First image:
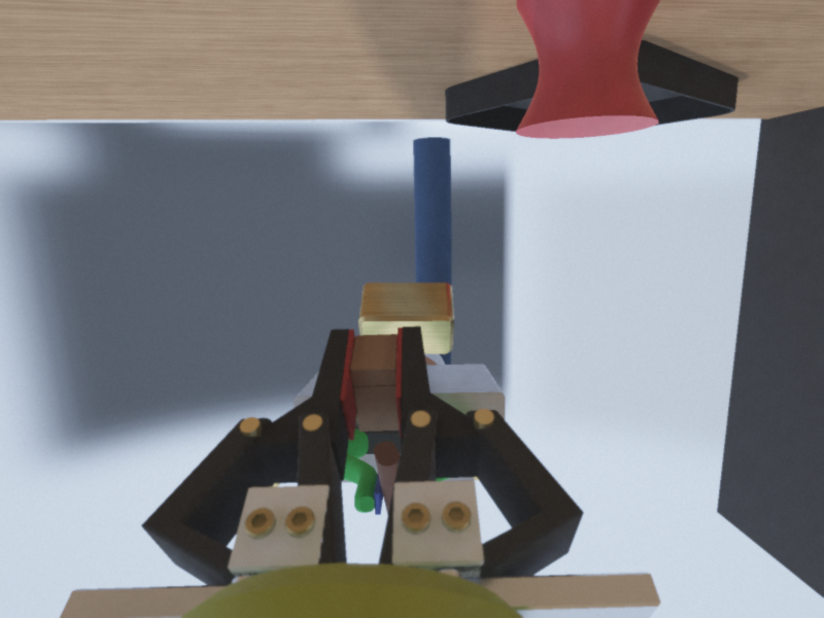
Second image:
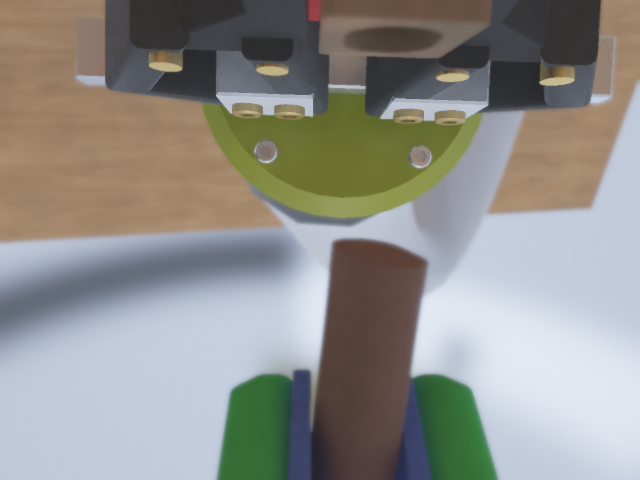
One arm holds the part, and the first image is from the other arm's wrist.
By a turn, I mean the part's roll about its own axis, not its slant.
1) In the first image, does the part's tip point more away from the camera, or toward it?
toward

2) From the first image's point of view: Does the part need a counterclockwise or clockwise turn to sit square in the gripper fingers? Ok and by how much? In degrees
clockwise, 22 degrees

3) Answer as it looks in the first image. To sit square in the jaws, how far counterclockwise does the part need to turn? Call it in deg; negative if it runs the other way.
-22

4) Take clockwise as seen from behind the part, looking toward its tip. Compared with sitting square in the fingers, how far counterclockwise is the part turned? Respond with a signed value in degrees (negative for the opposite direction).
-22
